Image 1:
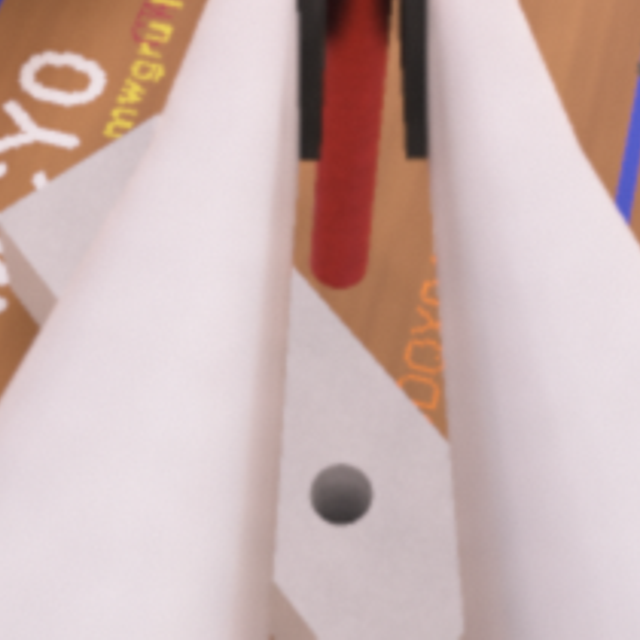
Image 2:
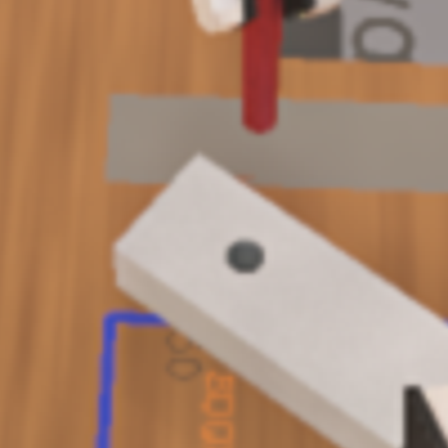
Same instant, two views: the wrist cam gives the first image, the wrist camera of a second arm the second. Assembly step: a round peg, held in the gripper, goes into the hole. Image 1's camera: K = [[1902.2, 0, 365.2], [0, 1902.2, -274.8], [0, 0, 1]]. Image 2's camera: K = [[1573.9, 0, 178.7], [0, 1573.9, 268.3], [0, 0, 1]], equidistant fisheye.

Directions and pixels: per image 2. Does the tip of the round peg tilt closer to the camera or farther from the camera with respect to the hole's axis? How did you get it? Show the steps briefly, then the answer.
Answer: Tip at (259, 118)
20 mm back along its center line: (261, 42)
If it were straight, that would be at (266, 35)
The difference has a component of 6.9 px closer to the camera
At about 6.47 px/mm, that's 6.9 / 6.47 = 1.1 mm
Its tail end leans asin(1.1 / 20) = 3° that way, so its tip points farther from the camera
Final answer: farther
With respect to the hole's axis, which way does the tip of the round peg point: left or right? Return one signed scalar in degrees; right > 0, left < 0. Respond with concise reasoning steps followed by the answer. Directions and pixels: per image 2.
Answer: Tip at (259, 118)
20 mm back along its center line: (261, 42)
If it were straight, that would be at (266, 35)
The difference has a component of 4.4 px left
At about 7.88 px/mm, that's 4.4 / 7.88 = 0.6 mm
Its tail end leans asin(0.6 / 20) = 2° that way, so its tip points right
Final answer: 2
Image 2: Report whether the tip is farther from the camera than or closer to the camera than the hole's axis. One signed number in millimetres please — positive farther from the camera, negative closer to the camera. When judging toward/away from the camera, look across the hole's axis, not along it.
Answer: 0.1
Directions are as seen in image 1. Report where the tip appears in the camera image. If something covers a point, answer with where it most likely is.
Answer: (338, 264)
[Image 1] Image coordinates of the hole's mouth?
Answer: (341, 494)
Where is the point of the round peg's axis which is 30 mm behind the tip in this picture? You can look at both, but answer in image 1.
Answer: (357, 32)
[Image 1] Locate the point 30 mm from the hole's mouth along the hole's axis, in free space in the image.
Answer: (342, 340)
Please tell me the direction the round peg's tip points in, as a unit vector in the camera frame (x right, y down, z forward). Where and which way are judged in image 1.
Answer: [-0.06, 0.76, 0.65]
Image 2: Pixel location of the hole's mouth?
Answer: (245, 256)
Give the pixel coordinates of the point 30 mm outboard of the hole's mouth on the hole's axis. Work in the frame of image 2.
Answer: (253, 163)
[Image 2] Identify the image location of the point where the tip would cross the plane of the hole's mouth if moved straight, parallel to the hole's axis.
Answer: (247, 256)
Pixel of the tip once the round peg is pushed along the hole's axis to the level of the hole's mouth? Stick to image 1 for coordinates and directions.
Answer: (337, 493)
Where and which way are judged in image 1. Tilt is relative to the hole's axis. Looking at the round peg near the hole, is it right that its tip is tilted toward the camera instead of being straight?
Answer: Yes
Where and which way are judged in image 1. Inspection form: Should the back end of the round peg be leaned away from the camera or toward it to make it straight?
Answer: The back end should be leaned 2° toward the camera.
